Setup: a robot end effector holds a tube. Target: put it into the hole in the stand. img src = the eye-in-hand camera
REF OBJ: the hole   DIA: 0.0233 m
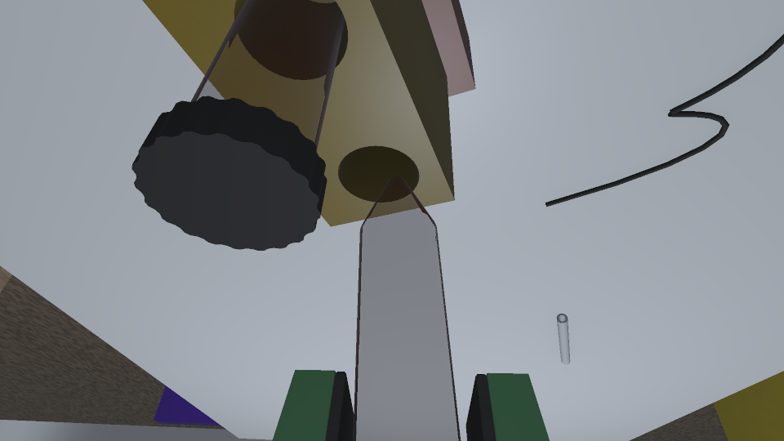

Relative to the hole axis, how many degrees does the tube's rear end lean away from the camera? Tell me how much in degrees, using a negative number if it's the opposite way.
-1
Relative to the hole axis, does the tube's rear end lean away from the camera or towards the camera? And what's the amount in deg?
1 deg towards
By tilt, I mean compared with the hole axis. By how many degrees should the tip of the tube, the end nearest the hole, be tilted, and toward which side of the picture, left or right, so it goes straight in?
4° to the right
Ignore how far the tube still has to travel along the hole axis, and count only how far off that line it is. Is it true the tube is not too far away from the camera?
No
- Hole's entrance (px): x=378, y=176
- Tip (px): x=396, y=182
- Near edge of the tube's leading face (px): x=397, y=176
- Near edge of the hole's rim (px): x=379, y=146
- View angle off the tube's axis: 46 deg
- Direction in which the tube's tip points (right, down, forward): [-0.03, -0.77, 0.63]
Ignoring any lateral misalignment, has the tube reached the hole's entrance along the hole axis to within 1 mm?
Yes
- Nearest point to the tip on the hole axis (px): x=378, y=177
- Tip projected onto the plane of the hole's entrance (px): x=396, y=181
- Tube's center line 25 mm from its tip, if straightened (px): x=393, y=255
